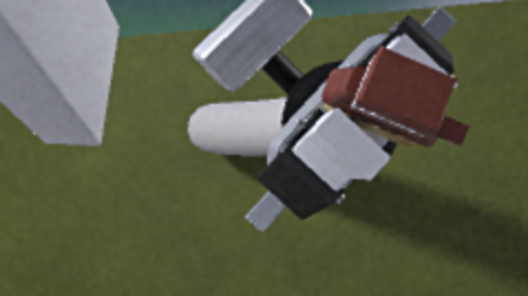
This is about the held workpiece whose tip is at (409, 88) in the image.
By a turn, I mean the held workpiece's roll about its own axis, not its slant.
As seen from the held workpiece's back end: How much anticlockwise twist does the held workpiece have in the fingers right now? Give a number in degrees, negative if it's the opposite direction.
-20
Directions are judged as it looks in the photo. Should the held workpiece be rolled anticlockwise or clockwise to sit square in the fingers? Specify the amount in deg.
20° clockwise
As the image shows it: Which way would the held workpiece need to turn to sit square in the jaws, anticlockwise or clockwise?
clockwise
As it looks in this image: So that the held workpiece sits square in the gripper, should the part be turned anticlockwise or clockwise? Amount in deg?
20° clockwise
